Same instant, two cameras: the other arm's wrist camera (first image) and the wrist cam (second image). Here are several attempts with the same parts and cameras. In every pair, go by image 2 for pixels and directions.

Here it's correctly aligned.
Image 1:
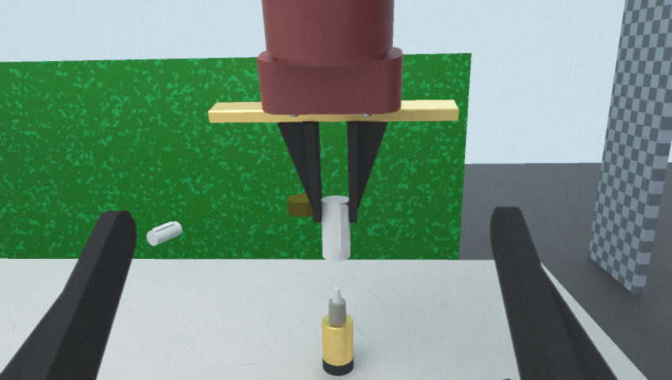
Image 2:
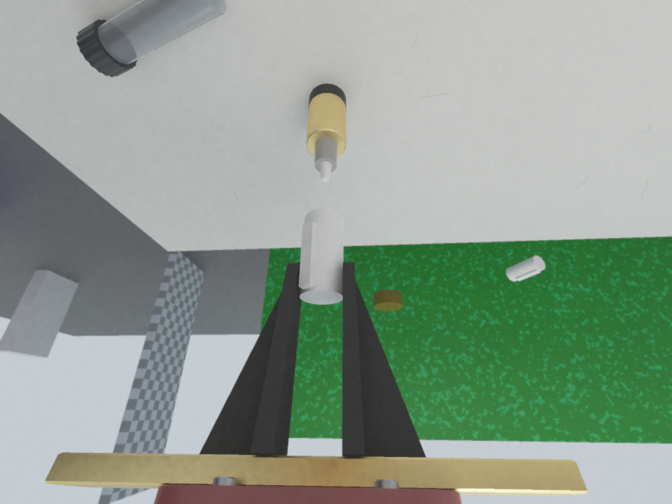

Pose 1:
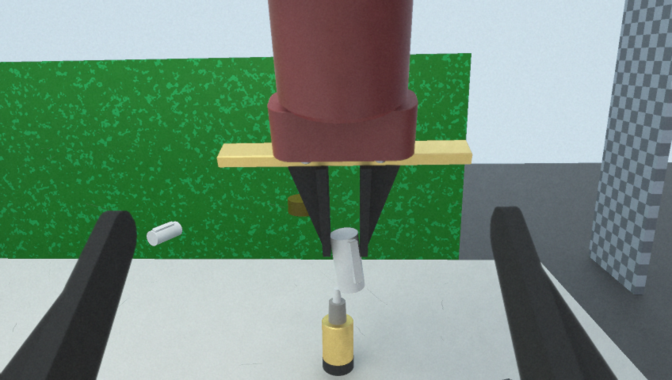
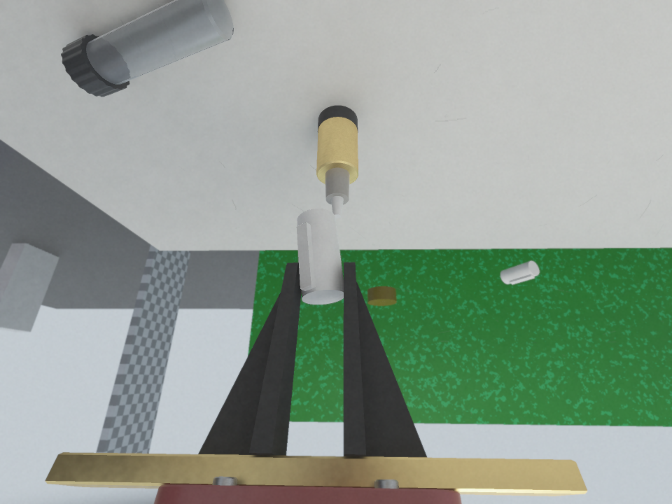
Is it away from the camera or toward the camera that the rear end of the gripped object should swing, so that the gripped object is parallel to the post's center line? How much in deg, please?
Away, 5°
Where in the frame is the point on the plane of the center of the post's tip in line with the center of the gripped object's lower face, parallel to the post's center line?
(316, 213)
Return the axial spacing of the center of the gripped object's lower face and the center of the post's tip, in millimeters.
2.7 mm

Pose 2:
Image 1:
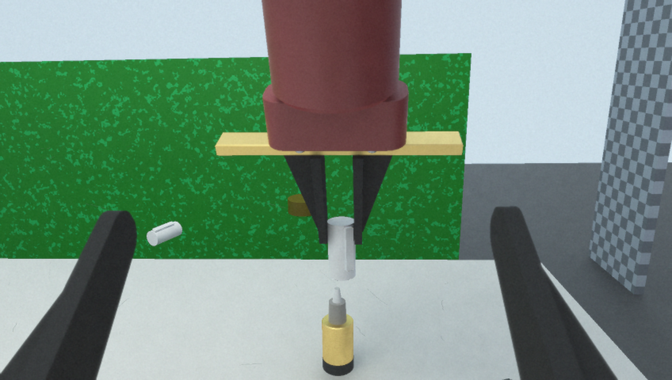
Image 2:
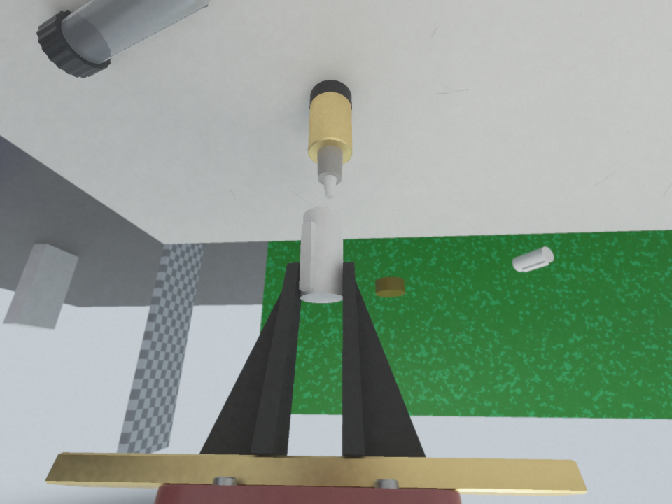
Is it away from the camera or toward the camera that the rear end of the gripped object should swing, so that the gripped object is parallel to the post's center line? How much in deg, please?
0°
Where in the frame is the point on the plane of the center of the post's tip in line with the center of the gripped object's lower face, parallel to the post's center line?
(323, 202)
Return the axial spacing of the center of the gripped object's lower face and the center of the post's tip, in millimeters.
6.4 mm

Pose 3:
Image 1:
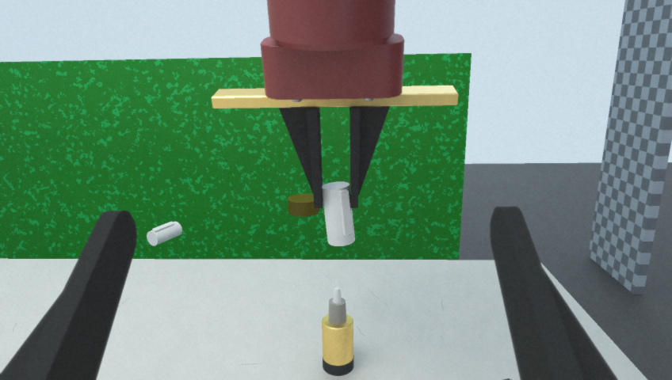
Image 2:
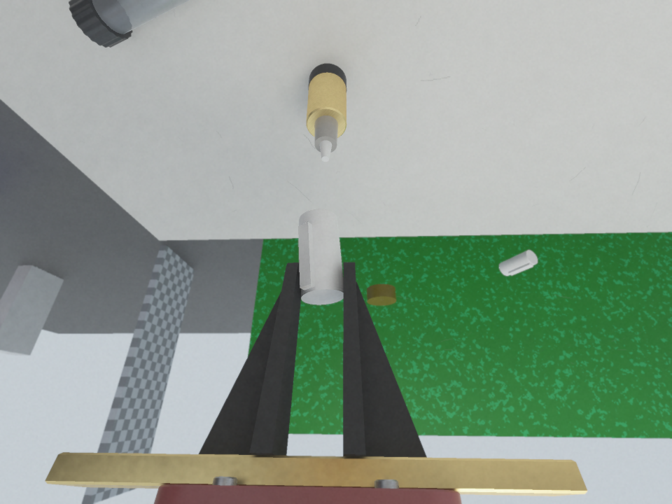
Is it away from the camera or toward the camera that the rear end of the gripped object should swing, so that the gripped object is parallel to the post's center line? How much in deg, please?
Away, 1°
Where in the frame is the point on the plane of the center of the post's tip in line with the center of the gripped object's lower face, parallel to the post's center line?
(320, 169)
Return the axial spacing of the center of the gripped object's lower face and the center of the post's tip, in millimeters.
26.8 mm

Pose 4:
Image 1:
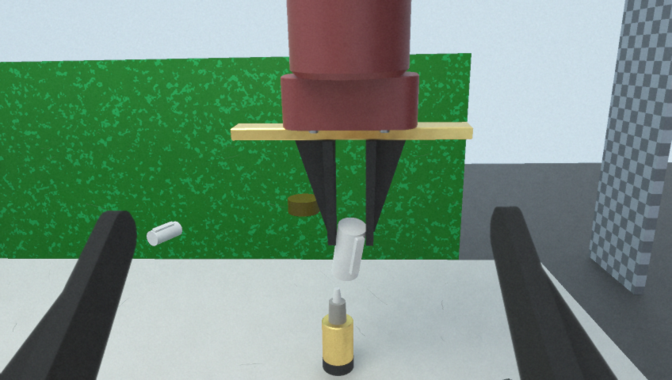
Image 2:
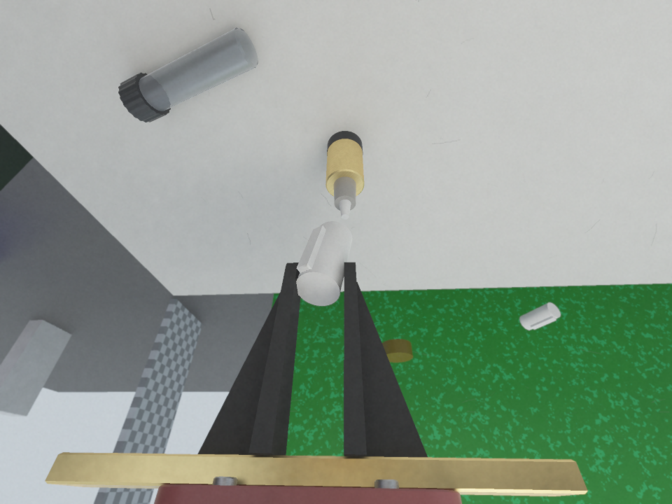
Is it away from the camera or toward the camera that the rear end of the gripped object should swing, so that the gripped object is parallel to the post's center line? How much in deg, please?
Away, 17°
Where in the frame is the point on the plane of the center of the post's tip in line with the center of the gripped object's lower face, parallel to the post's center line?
(334, 220)
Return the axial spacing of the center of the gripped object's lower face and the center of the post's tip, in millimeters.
9.5 mm

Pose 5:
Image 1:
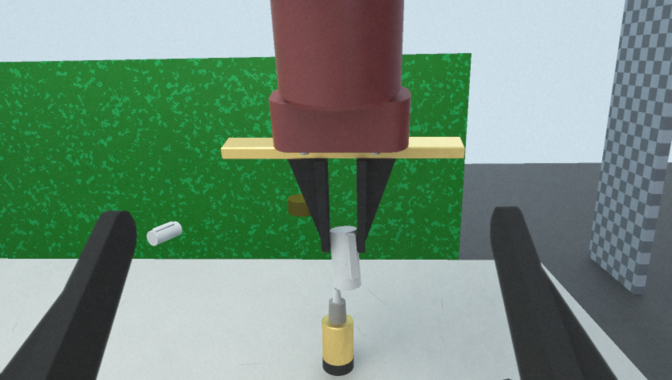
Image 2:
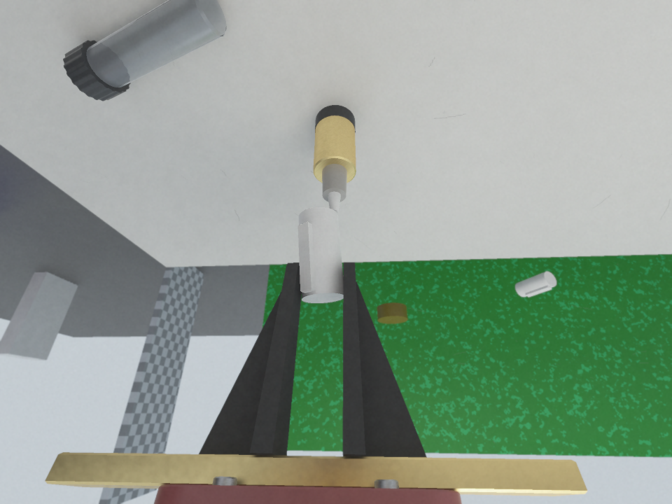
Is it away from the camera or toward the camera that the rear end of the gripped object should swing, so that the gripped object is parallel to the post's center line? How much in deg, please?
Toward, 6°
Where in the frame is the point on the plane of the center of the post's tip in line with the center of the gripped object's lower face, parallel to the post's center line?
(318, 211)
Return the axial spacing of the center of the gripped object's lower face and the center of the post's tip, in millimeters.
2.1 mm
